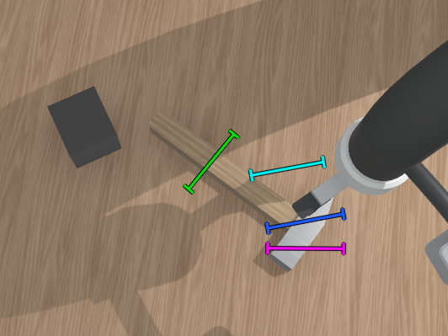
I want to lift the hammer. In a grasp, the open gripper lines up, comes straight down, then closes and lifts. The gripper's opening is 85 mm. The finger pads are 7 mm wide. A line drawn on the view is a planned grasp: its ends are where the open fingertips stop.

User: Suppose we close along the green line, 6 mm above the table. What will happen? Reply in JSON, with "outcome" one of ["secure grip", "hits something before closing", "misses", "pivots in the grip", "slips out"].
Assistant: {"outcome": "pivots in the grip"}
